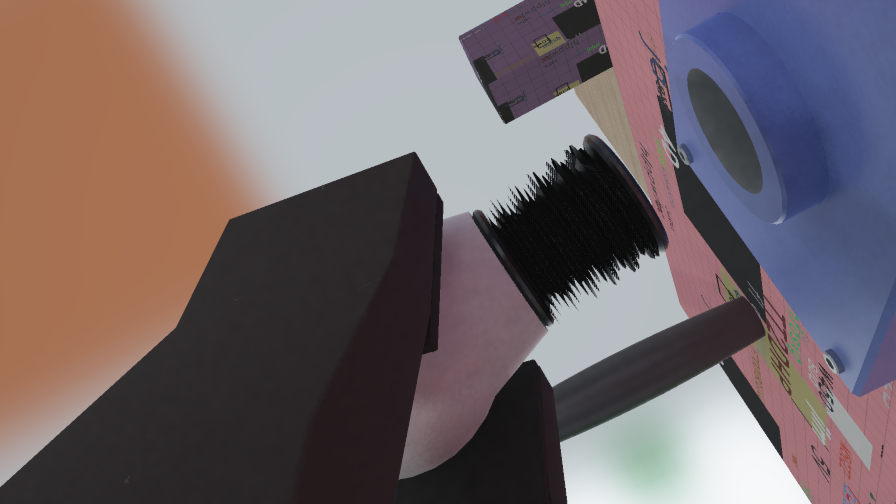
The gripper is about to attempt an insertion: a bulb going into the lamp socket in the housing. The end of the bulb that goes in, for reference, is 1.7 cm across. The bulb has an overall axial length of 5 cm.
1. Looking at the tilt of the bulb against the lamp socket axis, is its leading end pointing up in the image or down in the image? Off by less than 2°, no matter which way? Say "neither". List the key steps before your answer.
Leading end at (629, 190)
20 mm back along its center line: (487, 285)
If it were straight, that would be at (478, 269)
The difference has a component of 17.7 px down in the image
At about 8.44 px/mm, that's 17.7 / 8.44 = 2.1 mm
Its back end leans asin(2.1 / 20) = 6° that way, so its leading end points up in the image
=> up

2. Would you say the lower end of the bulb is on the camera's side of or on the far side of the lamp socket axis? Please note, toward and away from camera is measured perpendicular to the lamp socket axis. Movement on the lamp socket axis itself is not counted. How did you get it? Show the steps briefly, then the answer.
Leading end at (629, 190), lamp socket at (723, 131)
Gap along the axis ≈ 15.8 mm
Pushed straight in, it lands at (753, 125)
Its miss has a component of 29.0 px towards the camera
Scale that way ≈ 2.42 px/mm
Offset = 29.0 / 2.42 = 12.0 mm
=> camera's side
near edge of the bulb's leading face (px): (639, 185)
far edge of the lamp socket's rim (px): (707, 140)
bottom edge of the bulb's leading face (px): (666, 245)
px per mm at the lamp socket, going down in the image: 7.7
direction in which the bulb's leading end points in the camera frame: [0.83, -0.56, -0.07]
